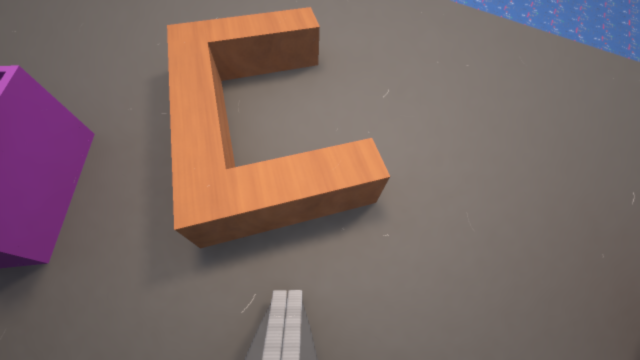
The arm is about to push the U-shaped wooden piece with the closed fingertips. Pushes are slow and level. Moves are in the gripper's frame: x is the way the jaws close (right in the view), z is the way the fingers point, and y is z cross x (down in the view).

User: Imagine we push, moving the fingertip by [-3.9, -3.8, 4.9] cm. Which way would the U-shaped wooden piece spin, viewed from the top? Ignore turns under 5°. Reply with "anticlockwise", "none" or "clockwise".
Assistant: clockwise

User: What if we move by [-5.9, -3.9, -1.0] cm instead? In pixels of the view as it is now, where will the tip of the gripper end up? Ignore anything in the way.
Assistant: [126, 238]

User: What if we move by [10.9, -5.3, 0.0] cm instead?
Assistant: [550, 198]

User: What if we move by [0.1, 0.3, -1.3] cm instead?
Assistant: [286, 324]

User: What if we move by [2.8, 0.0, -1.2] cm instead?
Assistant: [350, 317]
